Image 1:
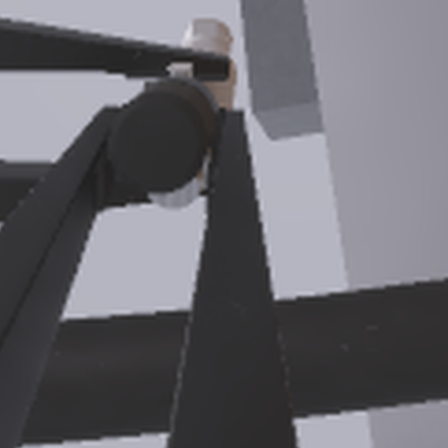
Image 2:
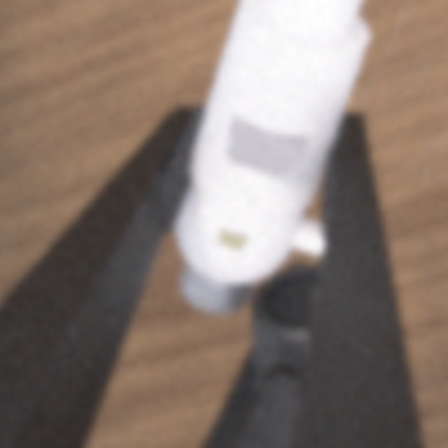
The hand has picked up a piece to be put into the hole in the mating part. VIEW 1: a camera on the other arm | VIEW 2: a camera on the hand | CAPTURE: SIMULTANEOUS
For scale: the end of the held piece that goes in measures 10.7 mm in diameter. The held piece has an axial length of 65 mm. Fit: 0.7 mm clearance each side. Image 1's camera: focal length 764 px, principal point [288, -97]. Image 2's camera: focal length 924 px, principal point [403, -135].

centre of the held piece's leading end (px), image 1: [172, 185]
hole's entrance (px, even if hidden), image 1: [177, 118]
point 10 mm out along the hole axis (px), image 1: [184, 109]
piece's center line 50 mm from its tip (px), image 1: [202, 65]
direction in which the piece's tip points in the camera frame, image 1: [0.00, 0.25, -0.97]
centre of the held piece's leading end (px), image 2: [215, 287]
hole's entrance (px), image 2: [303, 296]
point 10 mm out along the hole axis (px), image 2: [299, 236]
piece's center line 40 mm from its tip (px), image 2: [296, 46]
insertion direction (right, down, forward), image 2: [0.03, 0.97, 0.22]
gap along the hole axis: 2 mm
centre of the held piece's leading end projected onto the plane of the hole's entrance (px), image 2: [216, 301]
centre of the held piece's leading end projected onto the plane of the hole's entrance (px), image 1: [170, 189]
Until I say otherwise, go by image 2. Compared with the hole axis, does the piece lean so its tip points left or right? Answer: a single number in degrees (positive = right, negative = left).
-20
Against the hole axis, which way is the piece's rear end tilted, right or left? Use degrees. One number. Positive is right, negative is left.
20
